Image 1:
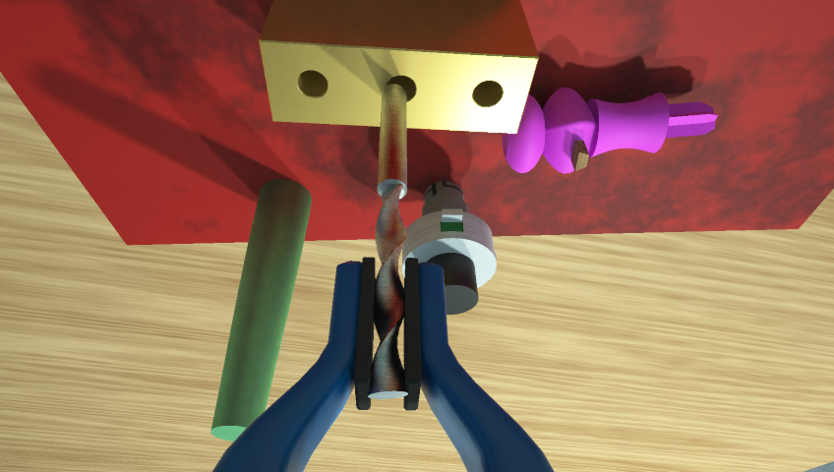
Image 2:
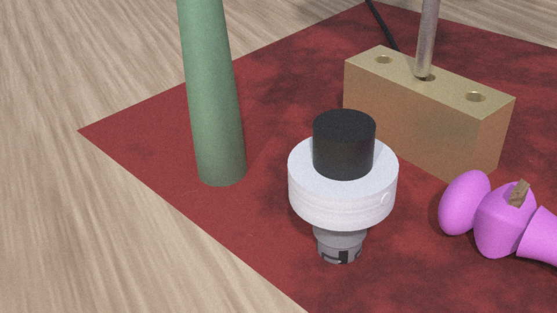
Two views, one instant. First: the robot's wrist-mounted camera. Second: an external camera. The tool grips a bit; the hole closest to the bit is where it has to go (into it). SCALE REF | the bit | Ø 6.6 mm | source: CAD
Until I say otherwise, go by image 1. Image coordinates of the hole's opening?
(401, 89)
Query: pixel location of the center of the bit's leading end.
(394, 93)
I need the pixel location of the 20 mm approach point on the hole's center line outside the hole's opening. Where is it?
(400, 136)
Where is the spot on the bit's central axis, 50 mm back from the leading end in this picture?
(391, 234)
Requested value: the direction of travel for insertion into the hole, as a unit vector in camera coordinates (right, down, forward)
[-0.01, -0.77, 0.64]
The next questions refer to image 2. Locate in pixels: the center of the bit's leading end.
(421, 74)
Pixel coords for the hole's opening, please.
(425, 76)
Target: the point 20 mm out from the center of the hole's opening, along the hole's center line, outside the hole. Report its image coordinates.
(432, 32)
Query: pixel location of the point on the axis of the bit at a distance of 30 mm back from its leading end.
(431, 5)
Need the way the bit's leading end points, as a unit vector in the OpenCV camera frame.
[0.04, 0.80, 0.60]
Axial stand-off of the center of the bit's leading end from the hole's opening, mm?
1 mm
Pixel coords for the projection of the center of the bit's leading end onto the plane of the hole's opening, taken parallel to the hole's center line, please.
(421, 76)
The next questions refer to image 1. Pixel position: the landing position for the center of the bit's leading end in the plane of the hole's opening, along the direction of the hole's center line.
(394, 92)
